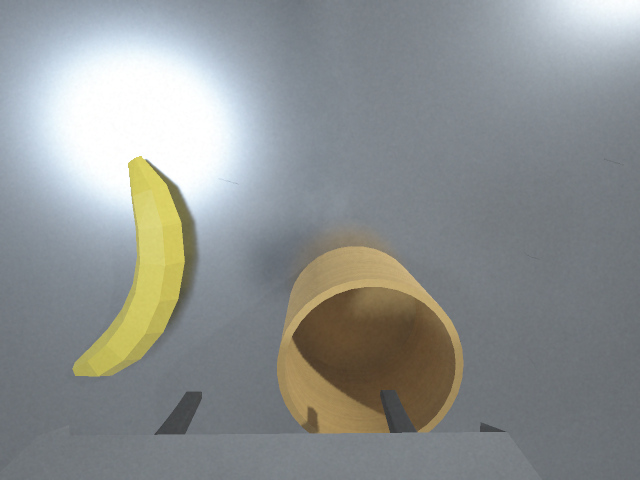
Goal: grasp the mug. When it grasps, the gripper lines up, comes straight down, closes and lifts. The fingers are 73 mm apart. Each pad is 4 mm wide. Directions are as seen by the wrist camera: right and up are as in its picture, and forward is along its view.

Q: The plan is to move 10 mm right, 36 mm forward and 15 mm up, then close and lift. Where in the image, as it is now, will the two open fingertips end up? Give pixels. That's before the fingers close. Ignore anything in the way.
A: (243, 338) and (389, 337)

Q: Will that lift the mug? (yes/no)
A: yes

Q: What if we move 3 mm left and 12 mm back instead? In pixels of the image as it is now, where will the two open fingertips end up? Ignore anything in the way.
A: (185, 407) and (378, 405)

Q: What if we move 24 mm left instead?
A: (143, 394) and (321, 393)
